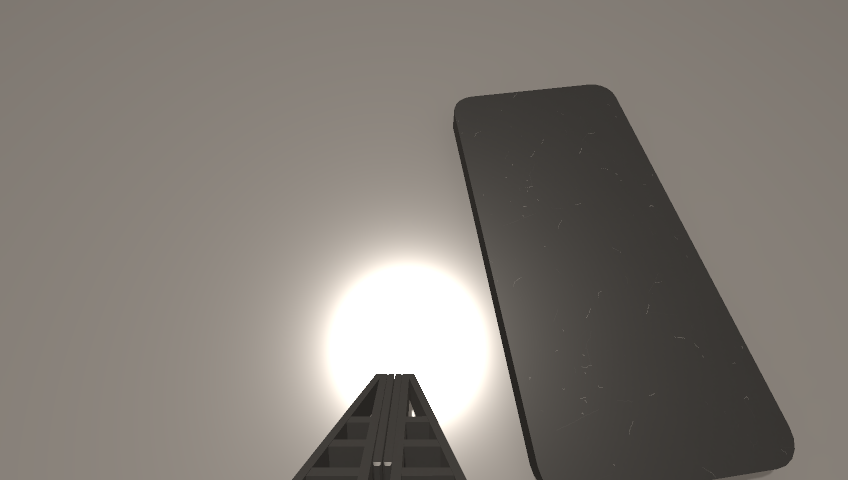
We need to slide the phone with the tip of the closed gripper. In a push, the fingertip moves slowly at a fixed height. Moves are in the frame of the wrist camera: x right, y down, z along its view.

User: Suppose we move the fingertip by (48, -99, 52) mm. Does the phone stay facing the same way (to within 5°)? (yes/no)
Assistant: no
